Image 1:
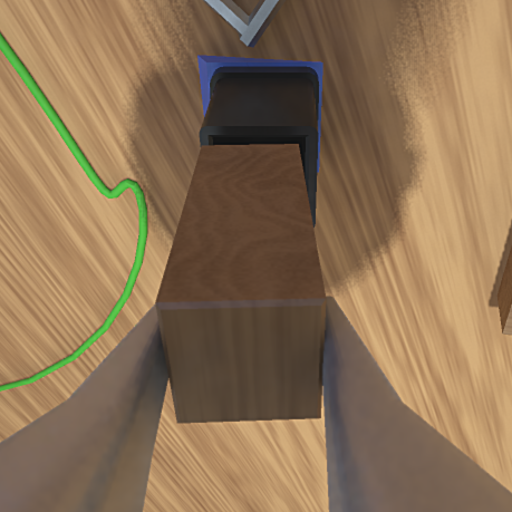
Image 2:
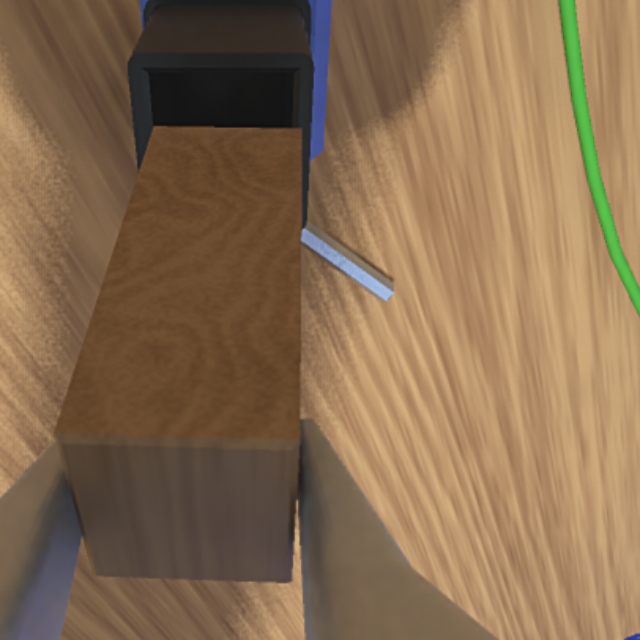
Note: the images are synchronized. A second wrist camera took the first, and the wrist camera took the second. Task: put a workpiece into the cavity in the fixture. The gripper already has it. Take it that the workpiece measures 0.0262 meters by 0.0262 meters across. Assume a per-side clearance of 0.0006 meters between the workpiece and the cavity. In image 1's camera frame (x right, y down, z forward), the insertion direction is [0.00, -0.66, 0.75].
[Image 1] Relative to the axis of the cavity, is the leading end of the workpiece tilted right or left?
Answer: Left
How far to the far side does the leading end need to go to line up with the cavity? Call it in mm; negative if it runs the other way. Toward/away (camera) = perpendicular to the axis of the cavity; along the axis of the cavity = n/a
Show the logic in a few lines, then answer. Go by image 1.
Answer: Image 1: leading end at (252, 190), cavity at (260, 182)
Image 2: leading end at (230, 195), cavity at (223, 149)
Let g be the gap along the axis, d the offset away from image 1's camera, and s the offset to the right in image 1
s ≈ -2.2 mm
In image 1 it looks 2.4 mm out along the axis: 0.44 g + 0.9 d + 0.01 s = 2.4
In image 2 it looks 7.8 mm out along the axis: 0.32 g - 0.95 d - 0.02 s = 7.8
Solving: g = 13.1 mm, d = -3.7 mm
=> 3.7
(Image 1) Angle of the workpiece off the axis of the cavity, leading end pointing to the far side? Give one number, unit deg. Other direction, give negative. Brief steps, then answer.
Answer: Leading end at (252, 190)
50 mm back along its center line: (249, 279)
If it were straight, that would be at (239, 298)
The difference has a component of 18.5 px to the near side
At about 3.72 px/mm, that's 18.5 / 3.72 = 5.0 mm
Its back end leans asin(5.0 / 50) = 6° that way, so its leading end points to the far side
=> 6
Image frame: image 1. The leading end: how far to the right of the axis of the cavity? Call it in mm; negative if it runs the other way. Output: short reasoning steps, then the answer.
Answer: Leading end at (252, 190), cavity at (260, 182)
Gap along the axis ≈ 13.1 mm
Pushed straight in, it lands at (254, 169)
Its miss has a component of 7.1 px left
Scale that way ≈ 3.26 px/mm
Offset = 7.1 / 3.26 = 2.2 mm
=> -2.2
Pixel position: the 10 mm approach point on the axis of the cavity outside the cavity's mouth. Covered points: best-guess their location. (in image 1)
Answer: (259, 197)
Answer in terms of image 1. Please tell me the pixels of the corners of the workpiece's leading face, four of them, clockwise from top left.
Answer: (205, 147), (295, 146), (295, 228), (213, 230)
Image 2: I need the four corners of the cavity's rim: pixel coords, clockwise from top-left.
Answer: (147, 74), (294, 74), (289, 216), (160, 216)
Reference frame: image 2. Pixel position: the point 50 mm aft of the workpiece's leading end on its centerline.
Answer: (206, 363)
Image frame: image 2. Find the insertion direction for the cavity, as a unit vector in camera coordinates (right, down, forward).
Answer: [0.00, -0.66, 0.75]
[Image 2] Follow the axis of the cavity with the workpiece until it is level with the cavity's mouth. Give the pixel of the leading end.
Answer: (231, 169)
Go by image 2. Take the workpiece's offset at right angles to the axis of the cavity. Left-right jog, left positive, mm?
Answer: 2.0 mm
